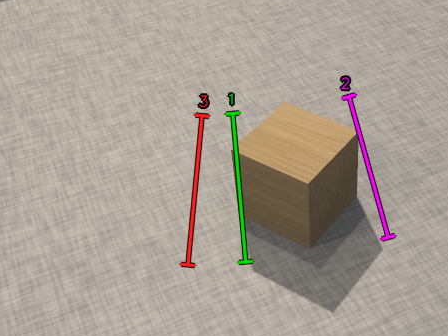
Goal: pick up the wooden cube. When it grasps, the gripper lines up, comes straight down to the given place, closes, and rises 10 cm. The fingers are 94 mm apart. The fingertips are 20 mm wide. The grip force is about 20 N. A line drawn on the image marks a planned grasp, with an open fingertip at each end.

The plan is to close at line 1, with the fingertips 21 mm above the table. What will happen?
It slips out as the fingers close.
